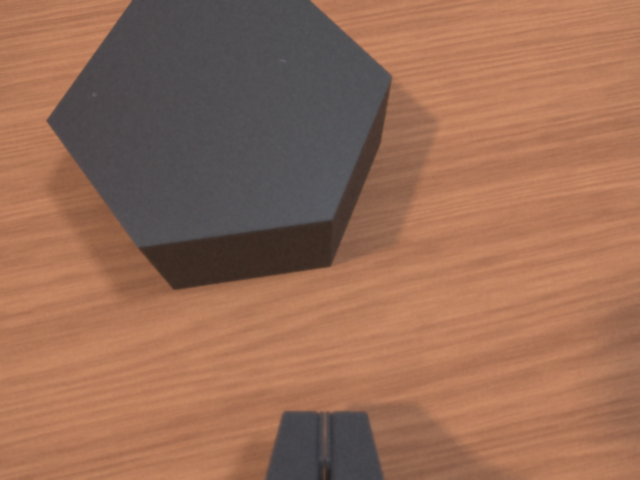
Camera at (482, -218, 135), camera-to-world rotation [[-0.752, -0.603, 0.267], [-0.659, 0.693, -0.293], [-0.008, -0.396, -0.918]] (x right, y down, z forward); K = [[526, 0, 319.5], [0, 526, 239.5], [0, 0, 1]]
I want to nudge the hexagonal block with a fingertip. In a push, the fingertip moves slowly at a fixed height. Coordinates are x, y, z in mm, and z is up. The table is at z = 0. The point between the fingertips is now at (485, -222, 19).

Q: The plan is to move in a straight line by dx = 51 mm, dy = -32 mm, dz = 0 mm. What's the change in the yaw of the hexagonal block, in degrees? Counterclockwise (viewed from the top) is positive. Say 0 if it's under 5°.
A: 0
